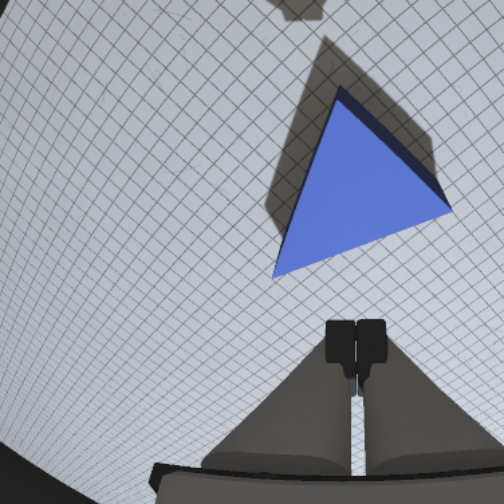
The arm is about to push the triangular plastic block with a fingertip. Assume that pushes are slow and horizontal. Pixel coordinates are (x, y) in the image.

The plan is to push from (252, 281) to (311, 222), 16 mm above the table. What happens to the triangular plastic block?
It slides along with almost no turn.
